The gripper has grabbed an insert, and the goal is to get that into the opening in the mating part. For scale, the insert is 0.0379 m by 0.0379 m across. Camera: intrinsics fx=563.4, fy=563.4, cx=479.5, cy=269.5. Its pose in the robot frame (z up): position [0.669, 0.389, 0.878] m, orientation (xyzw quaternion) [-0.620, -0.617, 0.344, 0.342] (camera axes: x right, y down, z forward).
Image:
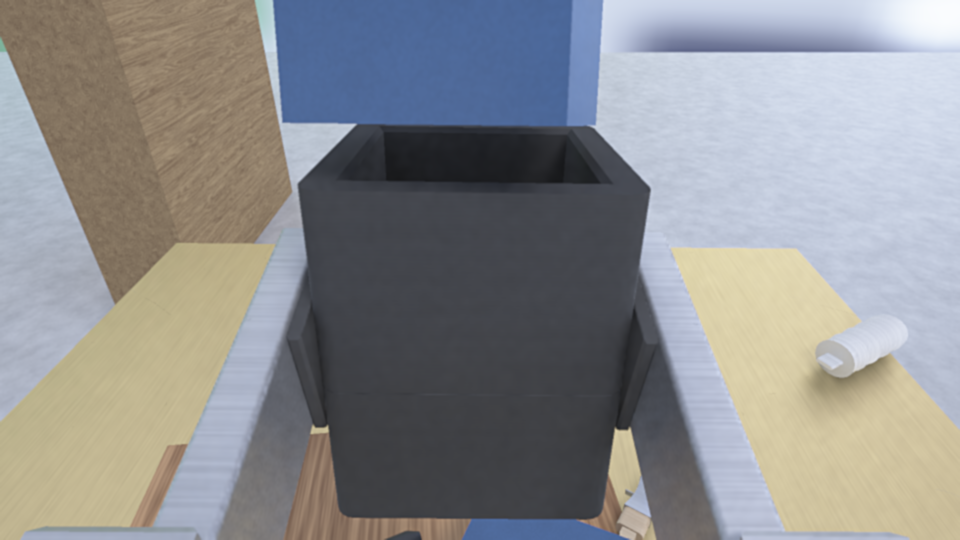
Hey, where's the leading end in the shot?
(461, 124)

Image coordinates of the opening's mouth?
(475, 149)

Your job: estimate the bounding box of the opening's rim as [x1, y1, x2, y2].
[343, 127, 605, 182]

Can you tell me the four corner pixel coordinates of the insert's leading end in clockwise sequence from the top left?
(282, 123), (399, 123), (596, 125), (566, 126)

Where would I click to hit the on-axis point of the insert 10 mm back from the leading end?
(461, 56)

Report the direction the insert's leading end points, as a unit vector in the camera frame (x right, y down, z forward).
[-0.01, 0.97, 0.25]

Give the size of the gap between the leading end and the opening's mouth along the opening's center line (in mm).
6 mm

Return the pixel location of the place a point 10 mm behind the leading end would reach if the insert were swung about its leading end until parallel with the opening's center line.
(461, 55)

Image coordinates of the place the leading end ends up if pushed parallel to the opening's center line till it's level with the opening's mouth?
(461, 164)

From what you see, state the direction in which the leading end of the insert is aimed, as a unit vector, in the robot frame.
[0.30, -0.01, -0.95]

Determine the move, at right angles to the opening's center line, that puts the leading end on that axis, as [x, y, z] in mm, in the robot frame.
[-10.1, 2.2, -1.2]

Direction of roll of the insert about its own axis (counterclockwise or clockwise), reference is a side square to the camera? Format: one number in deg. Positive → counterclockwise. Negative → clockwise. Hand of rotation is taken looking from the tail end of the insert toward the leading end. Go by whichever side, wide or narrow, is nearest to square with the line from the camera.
-18

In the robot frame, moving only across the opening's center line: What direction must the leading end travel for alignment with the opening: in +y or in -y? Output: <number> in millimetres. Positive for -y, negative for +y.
-2

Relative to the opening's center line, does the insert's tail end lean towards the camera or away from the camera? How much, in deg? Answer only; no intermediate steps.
away, 11 degrees

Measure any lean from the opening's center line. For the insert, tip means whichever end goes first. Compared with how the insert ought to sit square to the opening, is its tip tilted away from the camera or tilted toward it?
Toward it

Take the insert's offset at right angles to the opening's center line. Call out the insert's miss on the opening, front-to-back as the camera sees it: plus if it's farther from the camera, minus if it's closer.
-10 mm

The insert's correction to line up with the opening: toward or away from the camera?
Away

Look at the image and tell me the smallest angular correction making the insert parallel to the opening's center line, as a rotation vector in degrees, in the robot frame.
[0, 11, 0]

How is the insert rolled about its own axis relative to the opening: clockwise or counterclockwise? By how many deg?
clockwise, 17 degrees

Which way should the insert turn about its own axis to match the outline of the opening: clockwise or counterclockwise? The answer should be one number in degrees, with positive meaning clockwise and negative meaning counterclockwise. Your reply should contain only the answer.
-17

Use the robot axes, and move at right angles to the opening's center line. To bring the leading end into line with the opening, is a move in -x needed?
yes
